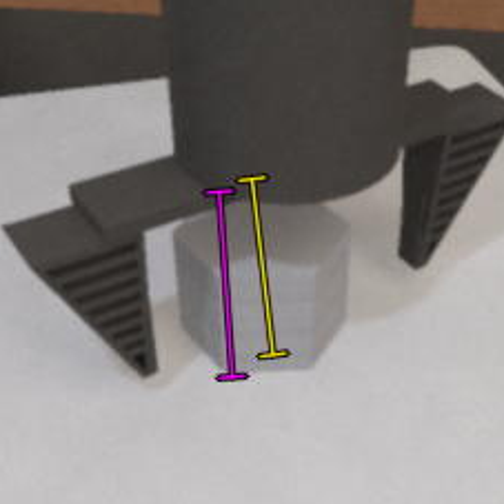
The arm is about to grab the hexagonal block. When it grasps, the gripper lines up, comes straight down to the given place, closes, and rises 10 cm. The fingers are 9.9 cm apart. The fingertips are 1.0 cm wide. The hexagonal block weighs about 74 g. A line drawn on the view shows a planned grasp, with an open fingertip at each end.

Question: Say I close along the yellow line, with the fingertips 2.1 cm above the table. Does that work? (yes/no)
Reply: yes
